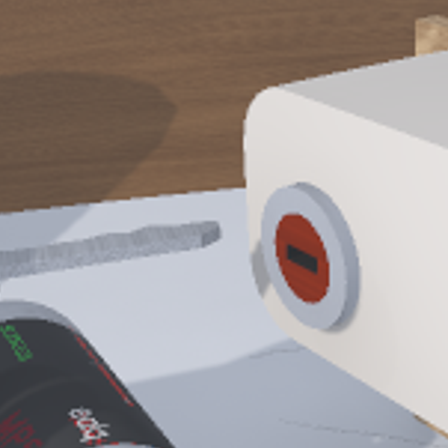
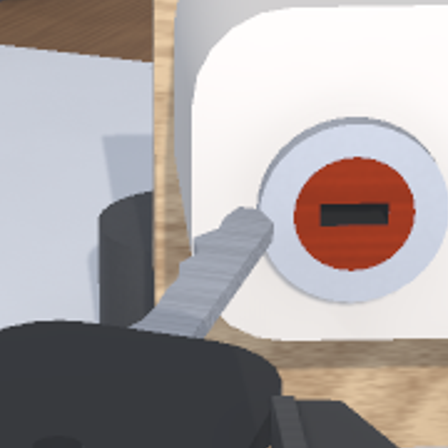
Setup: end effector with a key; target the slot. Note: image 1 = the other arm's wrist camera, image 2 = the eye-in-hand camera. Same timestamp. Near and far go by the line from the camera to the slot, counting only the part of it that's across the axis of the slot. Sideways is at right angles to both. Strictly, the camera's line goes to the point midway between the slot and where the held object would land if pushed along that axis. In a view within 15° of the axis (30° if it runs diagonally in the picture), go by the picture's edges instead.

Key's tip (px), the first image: (219, 229)
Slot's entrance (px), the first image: (301, 258)
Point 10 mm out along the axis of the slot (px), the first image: (239, 278)
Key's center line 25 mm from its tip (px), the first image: (39, 257)
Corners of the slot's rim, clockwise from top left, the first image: (286, 242), (317, 258), (317, 275), (287, 258)
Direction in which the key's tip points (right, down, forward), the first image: [0.95, -0.17, 0.25]
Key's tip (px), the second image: (248, 216)
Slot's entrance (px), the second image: (354, 214)
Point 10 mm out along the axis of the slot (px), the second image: (370, 251)
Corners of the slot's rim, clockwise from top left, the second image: (320, 203), (389, 202), (388, 225), (319, 226)
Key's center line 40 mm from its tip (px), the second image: (113, 394)
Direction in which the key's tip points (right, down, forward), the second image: [0.35, -0.30, 0.89]
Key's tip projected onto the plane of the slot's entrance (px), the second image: (243, 196)
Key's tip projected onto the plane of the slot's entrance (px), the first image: (253, 219)
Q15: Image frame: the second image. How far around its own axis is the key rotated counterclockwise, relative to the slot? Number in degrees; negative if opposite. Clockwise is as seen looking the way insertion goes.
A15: 0
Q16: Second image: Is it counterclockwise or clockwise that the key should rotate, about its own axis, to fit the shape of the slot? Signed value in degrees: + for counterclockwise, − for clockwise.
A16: 0
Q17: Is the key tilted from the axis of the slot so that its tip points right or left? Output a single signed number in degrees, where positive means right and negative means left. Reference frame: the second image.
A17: 20
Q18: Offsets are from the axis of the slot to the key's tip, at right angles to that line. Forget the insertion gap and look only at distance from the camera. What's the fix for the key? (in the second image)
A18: Move it away from the camera.
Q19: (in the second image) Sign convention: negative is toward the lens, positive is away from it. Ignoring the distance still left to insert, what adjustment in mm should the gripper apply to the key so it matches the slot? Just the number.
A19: 5.8
